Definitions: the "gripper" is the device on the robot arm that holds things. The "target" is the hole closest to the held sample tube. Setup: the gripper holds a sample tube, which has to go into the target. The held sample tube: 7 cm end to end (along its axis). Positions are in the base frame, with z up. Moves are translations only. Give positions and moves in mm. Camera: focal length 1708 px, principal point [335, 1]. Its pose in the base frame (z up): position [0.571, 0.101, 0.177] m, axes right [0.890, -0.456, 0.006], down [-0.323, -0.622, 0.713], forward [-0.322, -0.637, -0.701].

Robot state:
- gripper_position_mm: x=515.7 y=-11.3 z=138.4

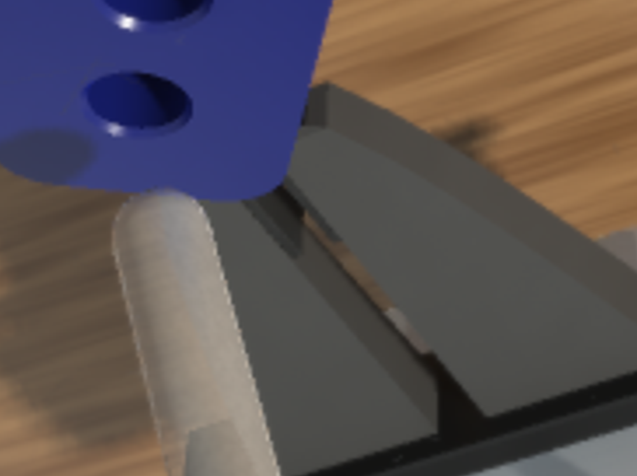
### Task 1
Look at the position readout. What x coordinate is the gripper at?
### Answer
515.7 mm

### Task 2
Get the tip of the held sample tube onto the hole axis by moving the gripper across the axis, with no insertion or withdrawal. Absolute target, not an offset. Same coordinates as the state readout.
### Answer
x=512.7 y=-11.9 z=138.2

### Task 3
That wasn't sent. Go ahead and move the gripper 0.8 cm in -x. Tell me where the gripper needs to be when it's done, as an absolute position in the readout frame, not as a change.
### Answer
x=507.7 y=-11.3 z=138.4
